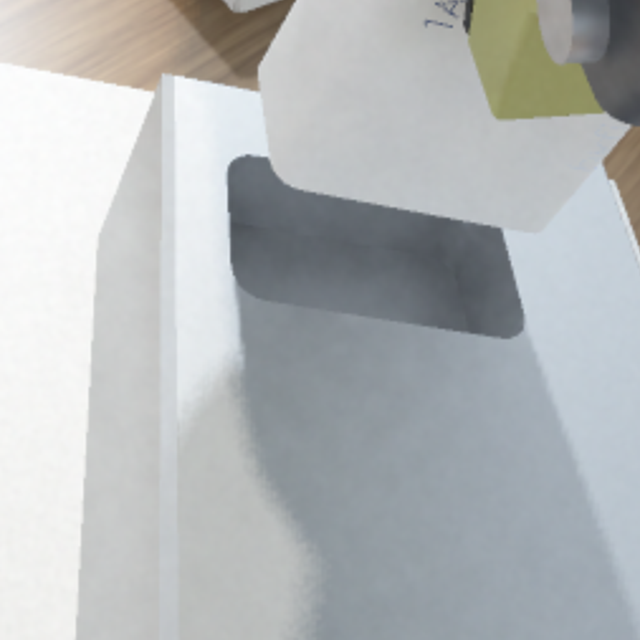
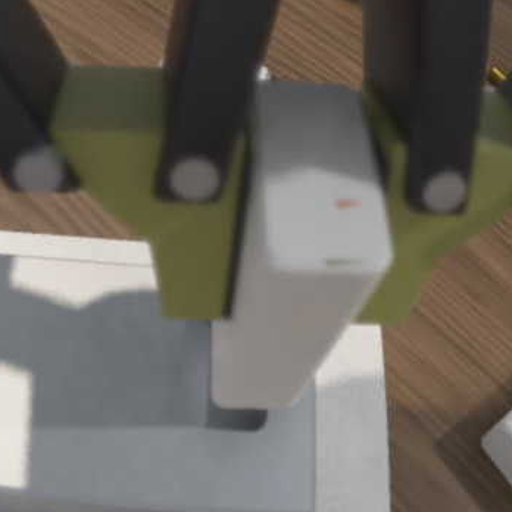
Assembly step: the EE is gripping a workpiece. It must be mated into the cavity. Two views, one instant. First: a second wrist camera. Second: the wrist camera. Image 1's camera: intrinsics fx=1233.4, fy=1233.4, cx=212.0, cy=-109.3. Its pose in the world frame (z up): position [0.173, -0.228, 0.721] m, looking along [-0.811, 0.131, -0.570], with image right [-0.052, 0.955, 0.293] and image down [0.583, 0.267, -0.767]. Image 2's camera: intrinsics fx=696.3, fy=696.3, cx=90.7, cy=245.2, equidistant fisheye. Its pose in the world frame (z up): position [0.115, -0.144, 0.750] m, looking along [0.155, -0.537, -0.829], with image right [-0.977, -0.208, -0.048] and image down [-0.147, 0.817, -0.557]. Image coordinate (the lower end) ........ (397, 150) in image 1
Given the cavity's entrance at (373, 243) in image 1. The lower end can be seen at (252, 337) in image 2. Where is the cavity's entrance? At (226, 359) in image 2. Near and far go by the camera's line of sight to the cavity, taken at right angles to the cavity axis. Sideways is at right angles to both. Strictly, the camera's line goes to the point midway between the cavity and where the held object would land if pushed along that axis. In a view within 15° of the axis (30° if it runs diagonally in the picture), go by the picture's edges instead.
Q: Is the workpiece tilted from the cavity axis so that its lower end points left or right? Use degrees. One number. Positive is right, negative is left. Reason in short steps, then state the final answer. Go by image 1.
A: Lower end at (397, 150)
10 mm back along its center line: (455, 66)
If it were straight, that would be at (447, 64)
The difference has a component of 8.0 px right
At about 13.6 px/mm, that's 8.0 / 13.6 = 0.6 mm
Its top leans asin(0.6 / 10) = 3° that way, so its lower end points left
=> -3
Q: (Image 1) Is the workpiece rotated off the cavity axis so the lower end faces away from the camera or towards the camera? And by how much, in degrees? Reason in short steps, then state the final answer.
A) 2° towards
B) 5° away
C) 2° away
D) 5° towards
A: If it were straight, the workpiece would be seen about 48° from end-on
It's seen about 50° from end-on
Its top leans 50 - 48 = 2° away from the camera, so its lower end points towards the camera
=> A
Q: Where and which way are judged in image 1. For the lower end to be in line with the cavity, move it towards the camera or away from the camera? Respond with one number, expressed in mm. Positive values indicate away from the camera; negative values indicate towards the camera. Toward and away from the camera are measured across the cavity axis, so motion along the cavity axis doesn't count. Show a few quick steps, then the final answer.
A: Image 1: lower end at (397, 150), cavity at (373, 243)
Image 2: lower end at (252, 337), cavity at (226, 359)
Let g be the gap along the axis, d the offset away from image 1's camera, and s the offset to the right in image 1
s ≈ -2.2 mm
In image 1 it looks 7.1 mm out along the axis: 0.7 g + 0.72 d + 0.01 s = 7.1
In image 2 it looks 3.0 mm across the axis (right is positive): 0.95 d - 0.31 s = 3.0
Solving: g = 7.7 mm, d = 2.4 mm
=> -2.4
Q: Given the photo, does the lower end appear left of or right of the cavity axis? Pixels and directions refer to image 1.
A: left
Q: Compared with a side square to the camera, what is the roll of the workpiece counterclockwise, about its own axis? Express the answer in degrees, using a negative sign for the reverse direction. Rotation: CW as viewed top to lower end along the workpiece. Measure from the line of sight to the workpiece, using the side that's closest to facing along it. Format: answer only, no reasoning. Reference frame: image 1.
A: 36
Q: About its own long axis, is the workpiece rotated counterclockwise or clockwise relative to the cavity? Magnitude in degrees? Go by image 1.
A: counterclockwise, 3°
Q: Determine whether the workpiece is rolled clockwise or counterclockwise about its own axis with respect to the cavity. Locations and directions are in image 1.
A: counterclockwise
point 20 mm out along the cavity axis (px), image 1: (475, 76)
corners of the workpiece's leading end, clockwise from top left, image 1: (261, 69), (499, 121), (537, 233), (277, 184)
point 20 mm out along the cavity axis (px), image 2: (243, 300)
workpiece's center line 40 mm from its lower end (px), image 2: (307, 193)
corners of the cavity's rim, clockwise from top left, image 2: (188, 291), (268, 297), (267, 432), (178, 426)
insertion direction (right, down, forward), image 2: [0.05, 0.56, 0.83]
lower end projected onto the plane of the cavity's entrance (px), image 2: (245, 357)
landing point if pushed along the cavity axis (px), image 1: (362, 210)
